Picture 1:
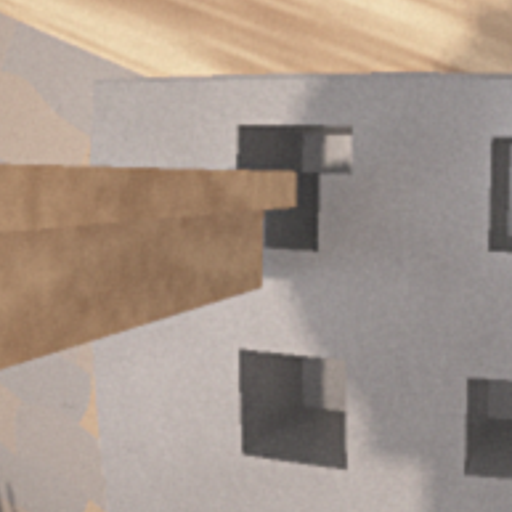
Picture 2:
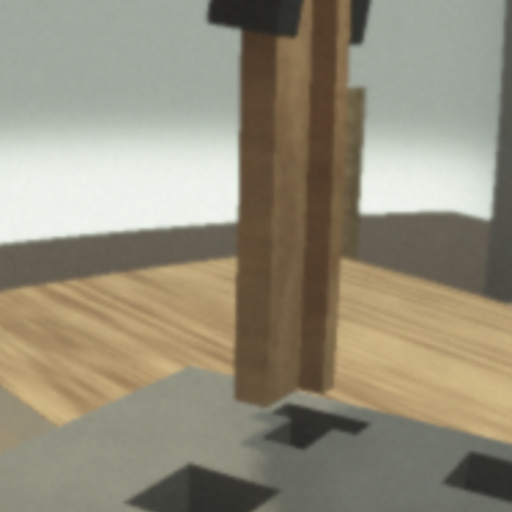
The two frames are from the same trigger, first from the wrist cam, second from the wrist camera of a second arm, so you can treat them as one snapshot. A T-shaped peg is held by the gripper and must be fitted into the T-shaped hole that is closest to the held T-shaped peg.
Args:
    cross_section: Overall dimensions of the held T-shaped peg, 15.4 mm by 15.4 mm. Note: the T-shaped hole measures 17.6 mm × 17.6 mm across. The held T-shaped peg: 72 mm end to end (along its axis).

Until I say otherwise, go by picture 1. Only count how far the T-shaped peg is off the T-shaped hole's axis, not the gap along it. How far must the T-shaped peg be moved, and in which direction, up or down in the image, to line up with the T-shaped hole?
4.9 mm up

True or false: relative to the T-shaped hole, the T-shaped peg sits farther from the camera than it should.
True
